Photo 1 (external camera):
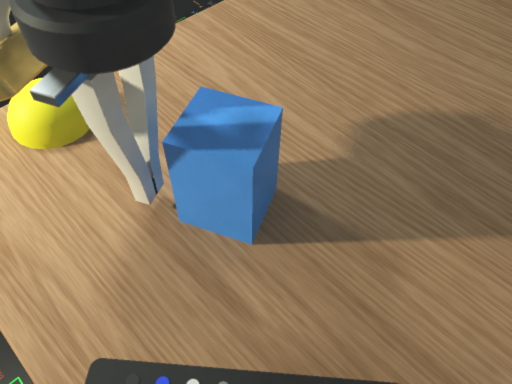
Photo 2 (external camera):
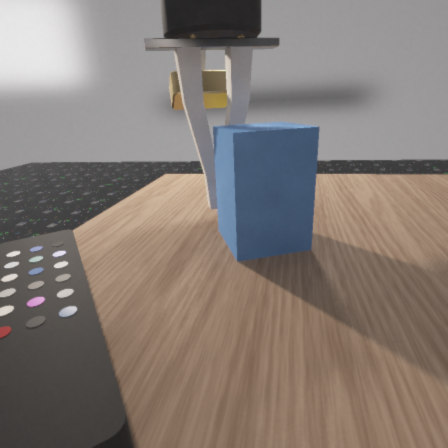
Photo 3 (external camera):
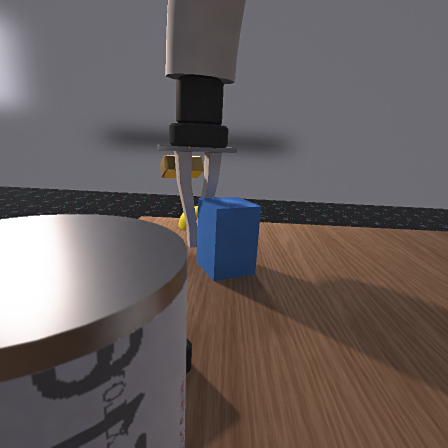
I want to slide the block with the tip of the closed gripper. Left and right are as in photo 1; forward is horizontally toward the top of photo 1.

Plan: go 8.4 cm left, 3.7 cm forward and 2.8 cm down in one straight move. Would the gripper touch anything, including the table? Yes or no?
Yes
